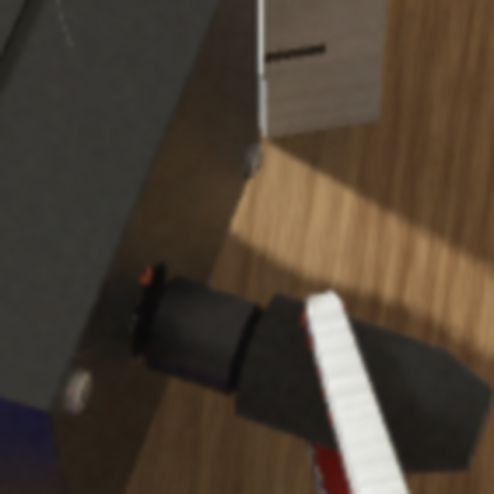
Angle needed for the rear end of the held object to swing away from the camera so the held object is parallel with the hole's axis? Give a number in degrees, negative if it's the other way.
0

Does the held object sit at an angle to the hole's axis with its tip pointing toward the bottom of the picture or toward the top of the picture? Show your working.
Tip at [149, 317]
30 mm back along its center line: [382, 396]
If it were straight, that would be at [385, 388]
The difference has a component of 8.5 px toward the bottom of the picture
At about 8.34 px/mm, that's 8.5 / 8.34 = 1.0 mm
Its rear end leans asin(1.0 / 30) = 2° that way, so its tip points toward the top of the picture
Answer: up

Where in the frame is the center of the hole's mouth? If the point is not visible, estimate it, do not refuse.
[148, 310]

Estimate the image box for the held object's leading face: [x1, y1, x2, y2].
[137, 285, 162, 350]

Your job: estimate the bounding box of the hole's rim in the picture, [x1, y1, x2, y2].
[130, 261, 165, 358]

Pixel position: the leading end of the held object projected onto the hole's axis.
[150, 311]

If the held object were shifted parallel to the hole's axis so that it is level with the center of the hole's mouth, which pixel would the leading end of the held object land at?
[147, 317]
